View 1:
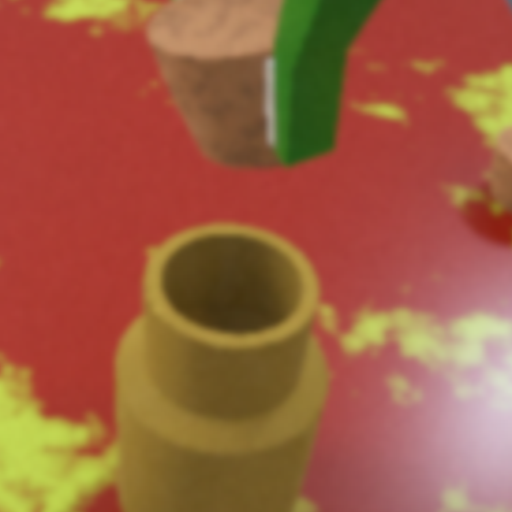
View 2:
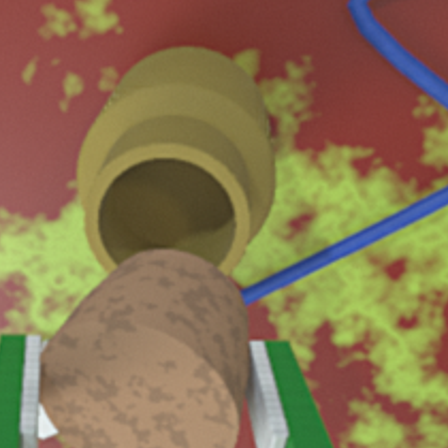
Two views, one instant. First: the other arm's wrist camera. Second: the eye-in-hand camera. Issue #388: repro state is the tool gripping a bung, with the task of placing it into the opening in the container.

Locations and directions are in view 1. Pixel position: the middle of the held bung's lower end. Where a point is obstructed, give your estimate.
(267, 130)

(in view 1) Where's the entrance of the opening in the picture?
(232, 281)

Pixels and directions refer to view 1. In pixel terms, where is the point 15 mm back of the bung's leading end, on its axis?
(253, 63)

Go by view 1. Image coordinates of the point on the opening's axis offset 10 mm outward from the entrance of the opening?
(235, 250)

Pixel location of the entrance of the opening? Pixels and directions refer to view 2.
(166, 224)

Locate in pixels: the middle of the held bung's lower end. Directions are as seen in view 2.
(175, 311)

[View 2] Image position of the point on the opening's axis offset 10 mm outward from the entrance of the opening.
(162, 240)

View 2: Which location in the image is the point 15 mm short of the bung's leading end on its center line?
(151, 363)

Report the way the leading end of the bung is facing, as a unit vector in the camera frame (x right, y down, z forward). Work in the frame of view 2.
[0.33, -0.51, 0.79]

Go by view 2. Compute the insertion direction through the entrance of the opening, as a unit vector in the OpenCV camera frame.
[0.14, -0.36, 0.92]

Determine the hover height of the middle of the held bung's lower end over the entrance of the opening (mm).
46.5

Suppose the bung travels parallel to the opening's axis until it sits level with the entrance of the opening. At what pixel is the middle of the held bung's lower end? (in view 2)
(188, 220)

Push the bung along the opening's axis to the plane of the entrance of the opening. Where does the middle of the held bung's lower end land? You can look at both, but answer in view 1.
(247, 294)

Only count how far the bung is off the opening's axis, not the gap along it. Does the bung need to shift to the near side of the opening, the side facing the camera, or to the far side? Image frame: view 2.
far

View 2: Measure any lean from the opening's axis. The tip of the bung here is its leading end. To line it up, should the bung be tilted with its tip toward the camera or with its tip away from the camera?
Tilt it 12° with its tip away from the camera.

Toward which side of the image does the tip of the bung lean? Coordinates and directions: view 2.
Right

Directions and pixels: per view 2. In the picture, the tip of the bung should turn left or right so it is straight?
left

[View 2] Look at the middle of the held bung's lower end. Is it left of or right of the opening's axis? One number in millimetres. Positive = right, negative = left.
5.0

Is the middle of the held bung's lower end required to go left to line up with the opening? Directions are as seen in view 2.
yes

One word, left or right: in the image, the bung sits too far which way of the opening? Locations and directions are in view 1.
right

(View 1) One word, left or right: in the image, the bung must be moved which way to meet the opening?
left

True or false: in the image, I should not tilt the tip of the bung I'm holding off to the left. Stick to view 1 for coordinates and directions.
False

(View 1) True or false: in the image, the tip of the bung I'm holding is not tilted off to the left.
True
